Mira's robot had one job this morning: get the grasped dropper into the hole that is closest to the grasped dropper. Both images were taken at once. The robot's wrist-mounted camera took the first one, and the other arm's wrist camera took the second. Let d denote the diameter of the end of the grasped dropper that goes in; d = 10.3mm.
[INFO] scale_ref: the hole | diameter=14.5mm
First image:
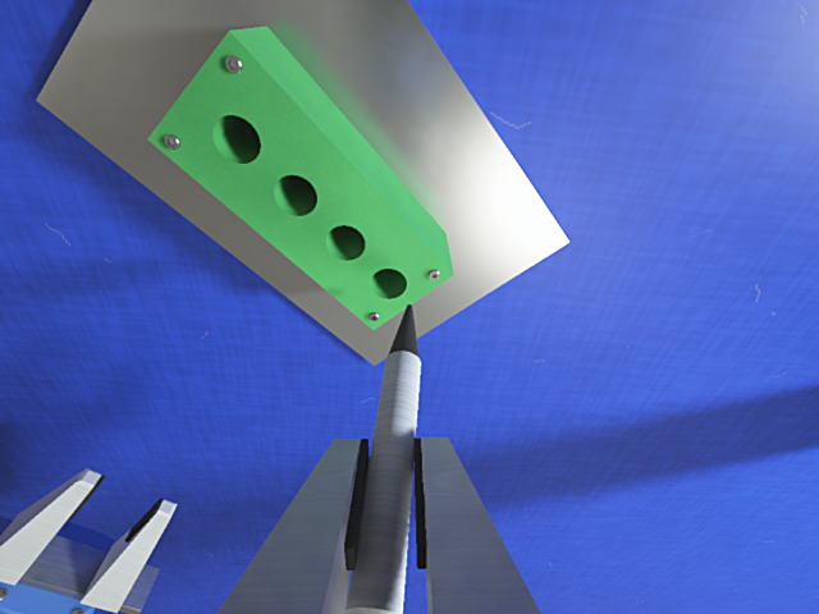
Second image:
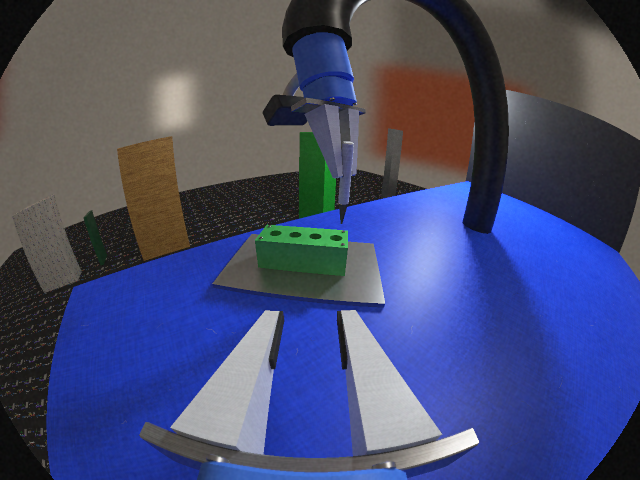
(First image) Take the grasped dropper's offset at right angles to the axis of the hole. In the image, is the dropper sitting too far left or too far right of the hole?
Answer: Right
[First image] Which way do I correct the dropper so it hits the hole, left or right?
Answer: left
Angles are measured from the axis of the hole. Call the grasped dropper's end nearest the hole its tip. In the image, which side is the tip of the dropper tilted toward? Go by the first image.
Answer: Right
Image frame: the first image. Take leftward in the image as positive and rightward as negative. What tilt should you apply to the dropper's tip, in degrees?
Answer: 5°
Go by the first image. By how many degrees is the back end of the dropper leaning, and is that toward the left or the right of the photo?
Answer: 5°, toward the left.
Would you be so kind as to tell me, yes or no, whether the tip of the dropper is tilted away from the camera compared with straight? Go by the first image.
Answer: No
